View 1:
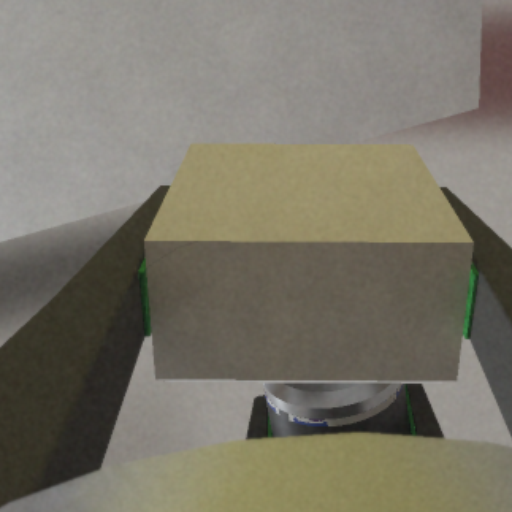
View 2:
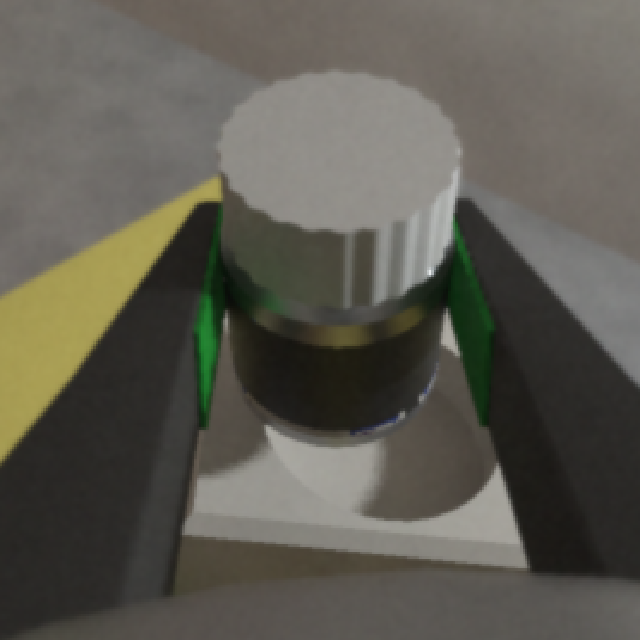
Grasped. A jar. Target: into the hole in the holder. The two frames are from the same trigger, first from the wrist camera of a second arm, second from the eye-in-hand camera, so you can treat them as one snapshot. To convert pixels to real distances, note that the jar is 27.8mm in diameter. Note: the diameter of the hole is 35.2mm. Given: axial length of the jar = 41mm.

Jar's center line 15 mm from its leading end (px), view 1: (339, 420)
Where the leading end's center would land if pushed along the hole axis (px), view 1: (331, 318)
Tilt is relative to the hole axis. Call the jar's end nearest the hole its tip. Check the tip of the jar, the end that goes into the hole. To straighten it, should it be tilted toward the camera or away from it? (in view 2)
Toward the camera
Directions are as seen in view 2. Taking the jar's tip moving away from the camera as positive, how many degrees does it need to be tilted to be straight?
-6.9°
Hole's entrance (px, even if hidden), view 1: (286, 318)
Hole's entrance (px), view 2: (382, 411)
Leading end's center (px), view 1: (329, 355)
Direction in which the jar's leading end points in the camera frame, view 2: [0.01, 0.72, 0.70]
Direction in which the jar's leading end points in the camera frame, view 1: [-0.15, -0.95, -0.27]
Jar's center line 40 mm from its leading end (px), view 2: (338, 150)
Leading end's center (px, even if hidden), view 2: (334, 366)
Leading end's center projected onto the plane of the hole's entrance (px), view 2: (324, 404)
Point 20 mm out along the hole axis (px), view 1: (286, 402)
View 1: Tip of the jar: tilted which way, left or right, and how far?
9.3° to the left
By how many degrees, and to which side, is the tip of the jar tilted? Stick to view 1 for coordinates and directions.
9.3° to the left
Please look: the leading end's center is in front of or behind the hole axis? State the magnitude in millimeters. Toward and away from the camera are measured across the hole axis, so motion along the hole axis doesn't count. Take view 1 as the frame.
Behind, 0.4 mm
